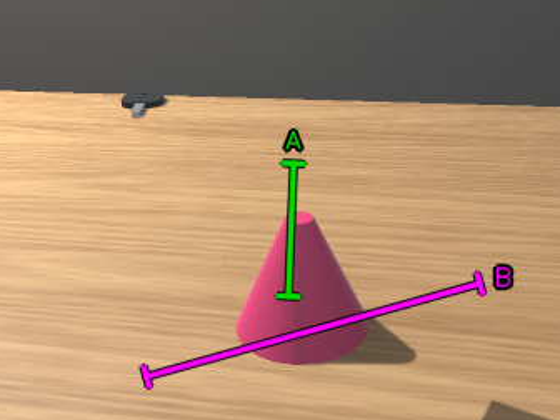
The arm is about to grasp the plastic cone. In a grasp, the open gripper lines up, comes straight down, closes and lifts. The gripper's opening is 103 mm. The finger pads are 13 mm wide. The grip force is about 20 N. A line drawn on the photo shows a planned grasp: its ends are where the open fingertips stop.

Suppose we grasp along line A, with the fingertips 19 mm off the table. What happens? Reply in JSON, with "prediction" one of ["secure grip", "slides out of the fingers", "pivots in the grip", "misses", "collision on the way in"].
{"prediction": "secure grip"}
